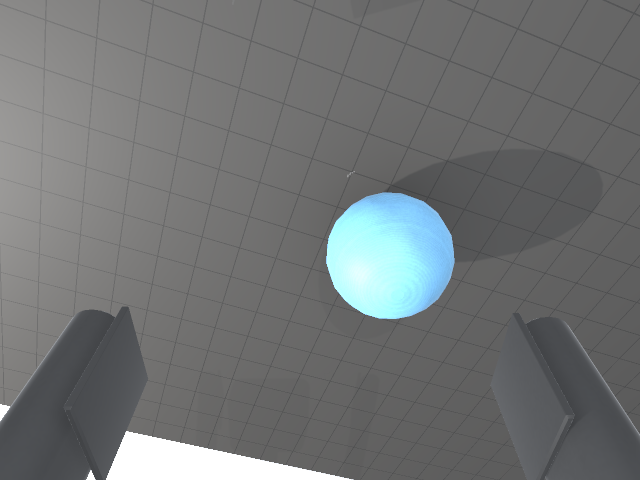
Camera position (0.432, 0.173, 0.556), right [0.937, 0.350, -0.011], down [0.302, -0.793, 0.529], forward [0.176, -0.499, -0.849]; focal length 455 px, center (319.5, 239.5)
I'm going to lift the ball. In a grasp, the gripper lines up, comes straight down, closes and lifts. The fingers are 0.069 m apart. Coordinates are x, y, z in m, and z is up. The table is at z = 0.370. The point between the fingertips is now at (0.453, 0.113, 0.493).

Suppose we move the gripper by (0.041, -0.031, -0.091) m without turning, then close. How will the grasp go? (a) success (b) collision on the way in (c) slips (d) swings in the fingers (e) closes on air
a

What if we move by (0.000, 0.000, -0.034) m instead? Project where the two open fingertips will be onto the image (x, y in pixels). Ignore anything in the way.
(185, 248) and (457, 252)

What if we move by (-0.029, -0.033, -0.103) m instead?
(143, 197) and (313, 200)

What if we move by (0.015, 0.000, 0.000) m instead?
(214, 363) and (564, 369)

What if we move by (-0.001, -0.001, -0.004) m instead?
(143, 329) and (488, 335)

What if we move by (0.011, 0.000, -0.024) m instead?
(219, 283) and (506, 287)

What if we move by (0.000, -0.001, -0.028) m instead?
(178, 263) and (461, 268)
